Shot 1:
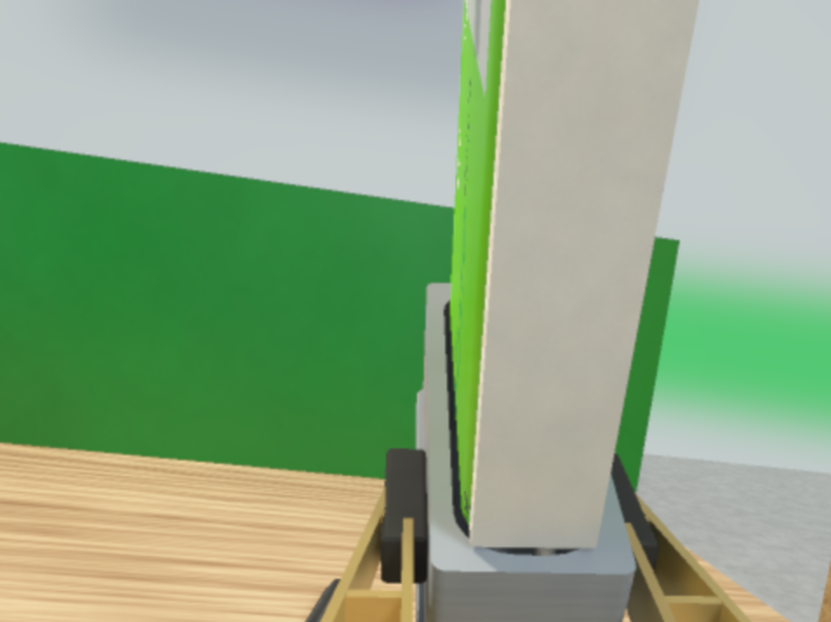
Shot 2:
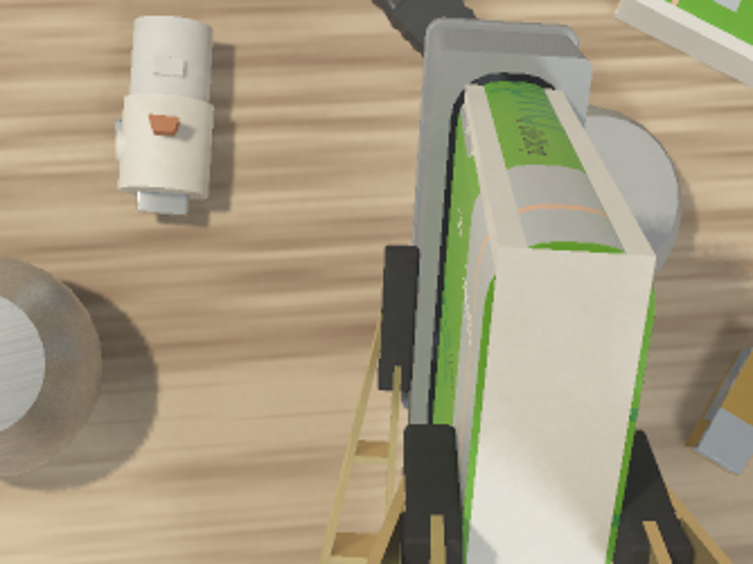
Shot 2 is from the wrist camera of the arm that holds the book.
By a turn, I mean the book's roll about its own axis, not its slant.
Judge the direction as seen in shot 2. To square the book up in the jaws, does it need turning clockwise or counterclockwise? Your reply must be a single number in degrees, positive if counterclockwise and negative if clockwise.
2

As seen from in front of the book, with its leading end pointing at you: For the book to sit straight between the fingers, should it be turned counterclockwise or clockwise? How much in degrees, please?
Clockwise, 2°

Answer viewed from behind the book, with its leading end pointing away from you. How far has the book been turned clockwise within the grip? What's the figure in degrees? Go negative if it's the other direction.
2

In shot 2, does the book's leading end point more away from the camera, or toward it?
Away

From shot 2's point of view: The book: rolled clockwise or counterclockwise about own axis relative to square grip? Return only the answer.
Clockwise
